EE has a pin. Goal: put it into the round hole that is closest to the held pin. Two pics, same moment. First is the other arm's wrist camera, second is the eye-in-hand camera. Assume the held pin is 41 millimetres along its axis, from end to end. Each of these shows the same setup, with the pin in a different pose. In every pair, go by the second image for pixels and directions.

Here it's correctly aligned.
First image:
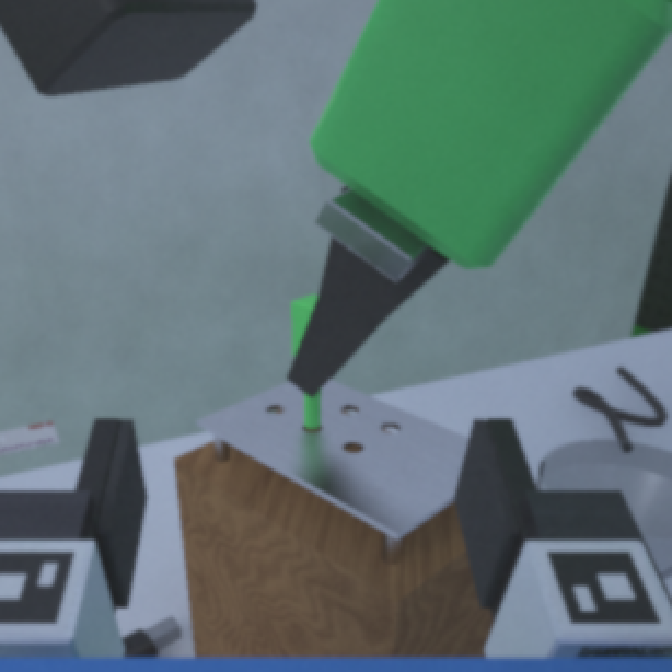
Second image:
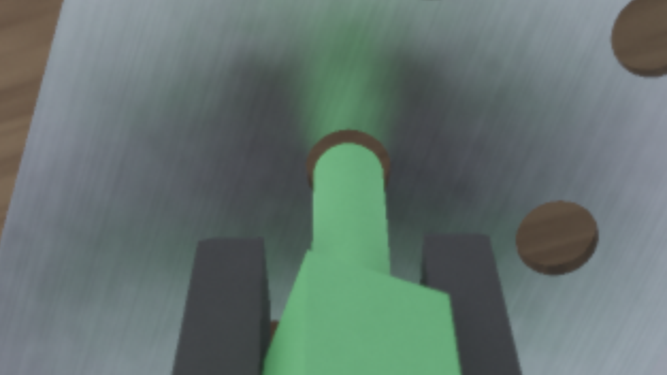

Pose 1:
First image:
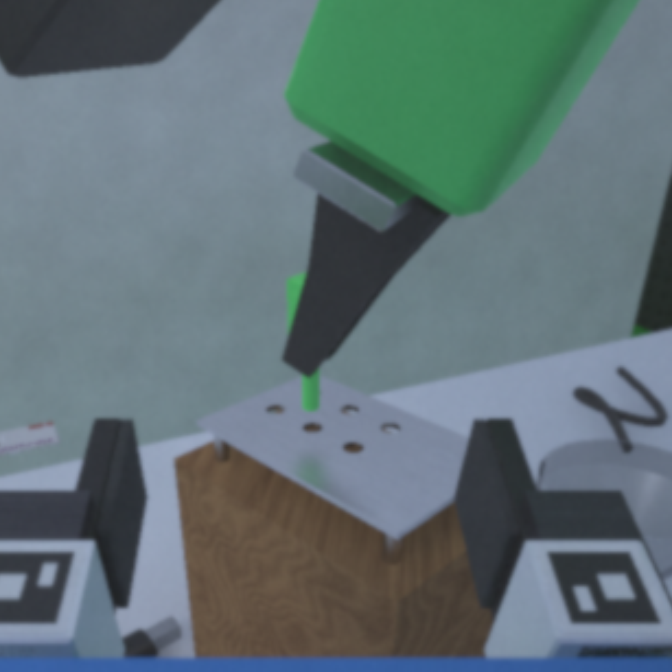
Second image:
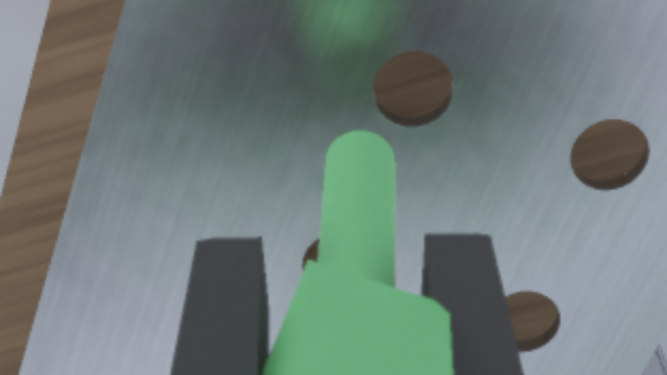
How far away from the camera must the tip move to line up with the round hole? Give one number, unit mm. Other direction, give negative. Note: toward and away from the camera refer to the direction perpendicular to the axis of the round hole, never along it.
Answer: -1.0
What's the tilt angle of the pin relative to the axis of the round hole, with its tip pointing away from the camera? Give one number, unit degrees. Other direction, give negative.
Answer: 0
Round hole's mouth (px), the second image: [413, 89]
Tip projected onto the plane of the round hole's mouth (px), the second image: [358, 106]
